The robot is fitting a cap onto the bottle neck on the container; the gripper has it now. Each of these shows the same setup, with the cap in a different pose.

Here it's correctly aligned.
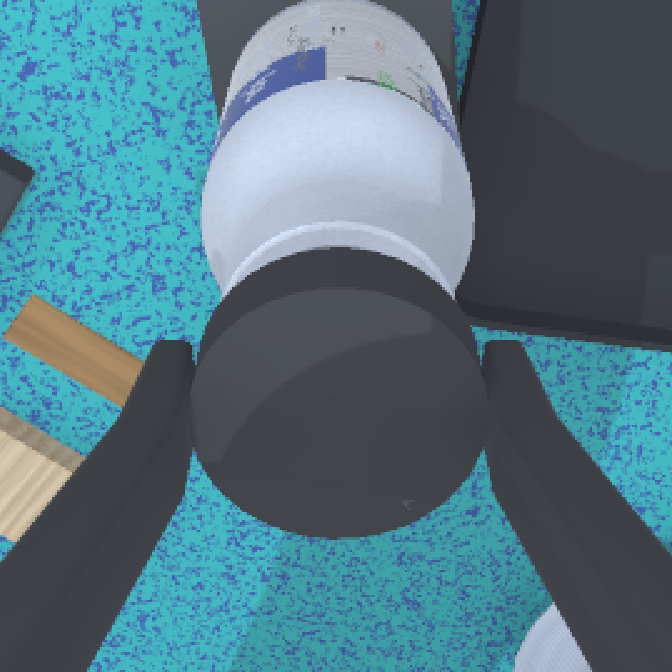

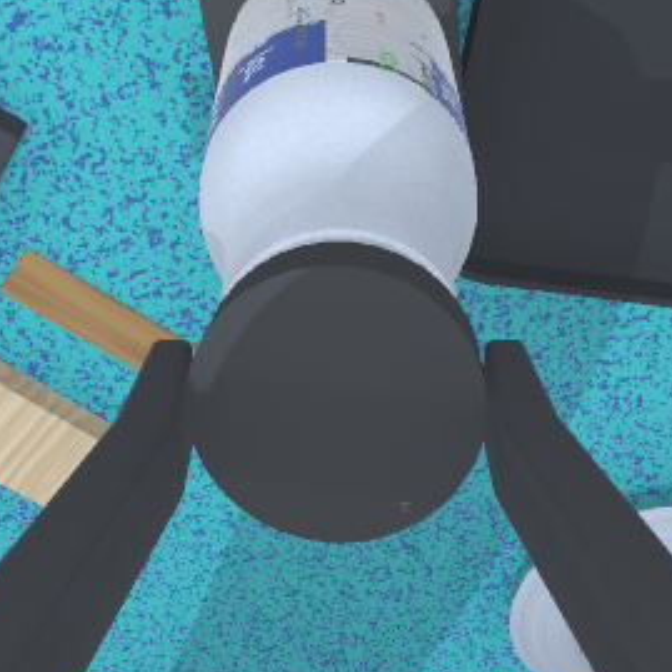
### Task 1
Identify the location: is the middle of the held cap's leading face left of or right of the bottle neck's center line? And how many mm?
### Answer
0 mm
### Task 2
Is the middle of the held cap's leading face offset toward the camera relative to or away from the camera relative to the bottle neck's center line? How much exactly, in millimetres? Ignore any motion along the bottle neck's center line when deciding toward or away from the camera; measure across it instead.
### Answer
0 mm

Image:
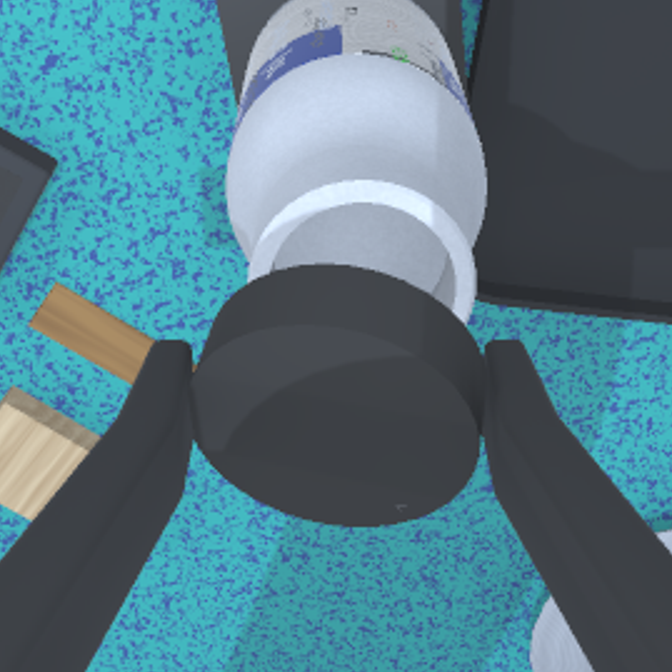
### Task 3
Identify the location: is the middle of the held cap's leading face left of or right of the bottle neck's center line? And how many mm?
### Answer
left, 3 mm
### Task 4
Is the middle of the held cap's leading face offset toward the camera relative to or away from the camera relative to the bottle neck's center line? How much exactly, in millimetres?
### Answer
away, 1 mm

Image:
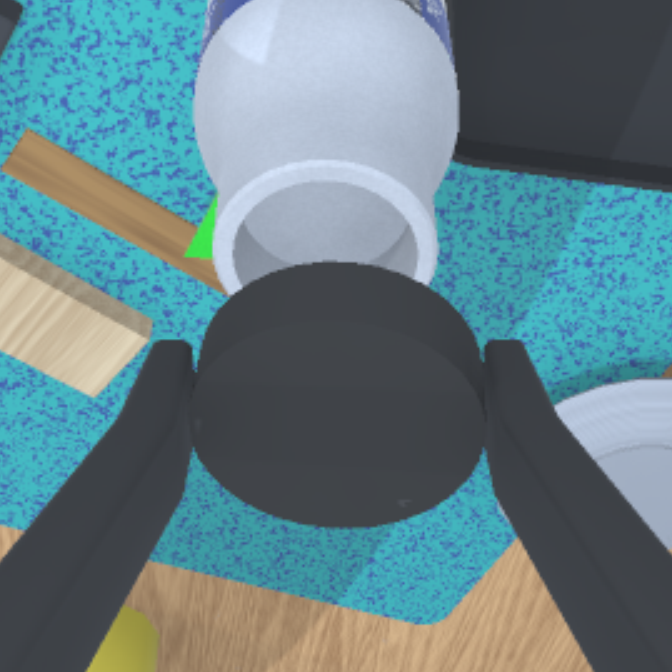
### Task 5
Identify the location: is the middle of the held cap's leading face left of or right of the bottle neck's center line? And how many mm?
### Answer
right, 2 mm
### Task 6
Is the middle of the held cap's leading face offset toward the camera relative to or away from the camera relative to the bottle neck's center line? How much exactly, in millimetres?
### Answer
toward, 3 mm

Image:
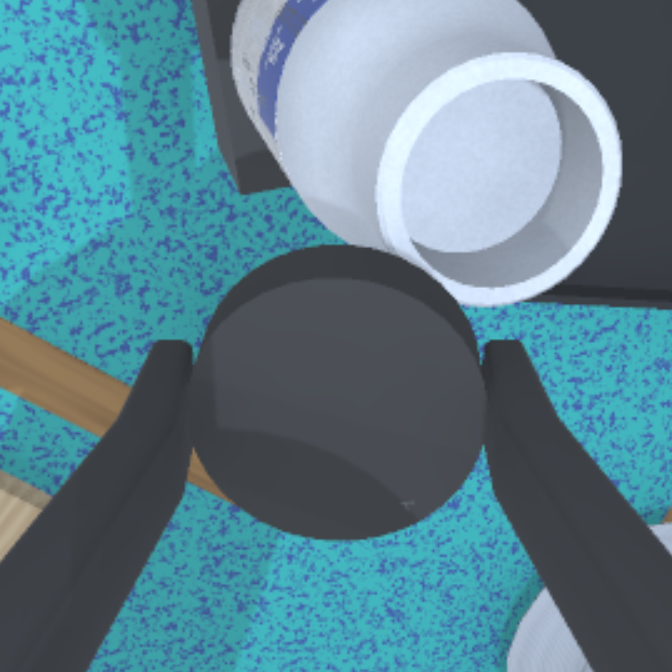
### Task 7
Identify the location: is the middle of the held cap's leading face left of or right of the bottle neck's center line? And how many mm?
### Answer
left, 24 mm
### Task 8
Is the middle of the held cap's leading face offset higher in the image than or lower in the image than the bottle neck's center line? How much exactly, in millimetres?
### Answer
lower, 23 mm

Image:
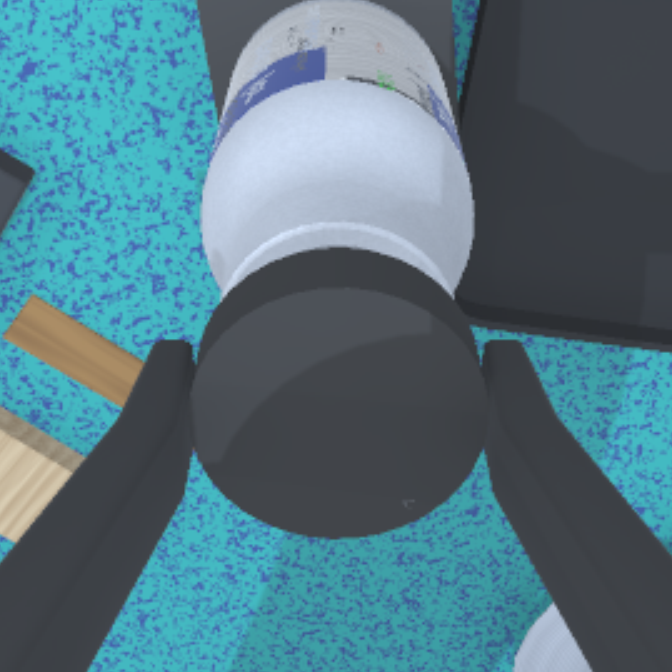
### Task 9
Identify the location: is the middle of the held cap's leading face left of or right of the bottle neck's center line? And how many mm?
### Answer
0 mm
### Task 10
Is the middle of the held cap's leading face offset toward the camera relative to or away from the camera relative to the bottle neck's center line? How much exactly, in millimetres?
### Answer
0 mm

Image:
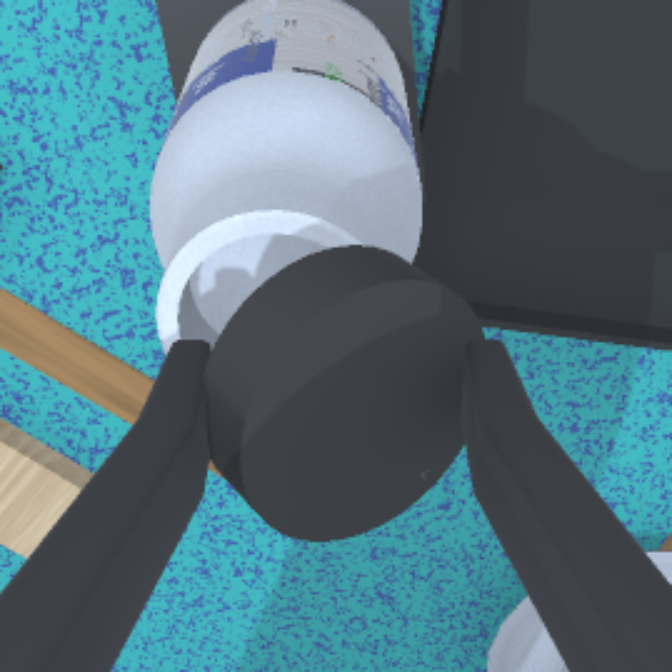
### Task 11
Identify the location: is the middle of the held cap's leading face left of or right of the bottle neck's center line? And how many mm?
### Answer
right, 7 mm
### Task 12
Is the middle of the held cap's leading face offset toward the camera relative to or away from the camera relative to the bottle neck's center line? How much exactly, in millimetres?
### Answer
0 mm

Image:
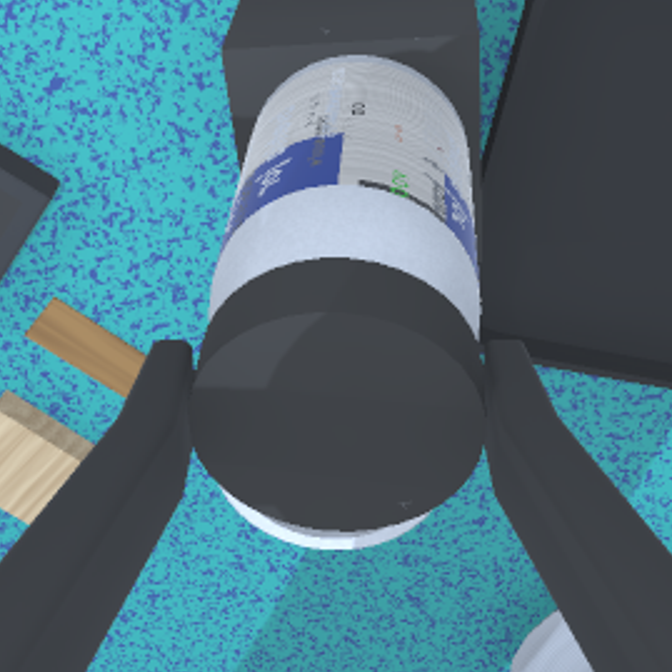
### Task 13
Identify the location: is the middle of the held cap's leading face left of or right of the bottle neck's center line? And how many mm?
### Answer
0 mm
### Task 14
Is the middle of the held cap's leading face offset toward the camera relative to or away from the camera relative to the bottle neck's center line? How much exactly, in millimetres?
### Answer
toward, 19 mm
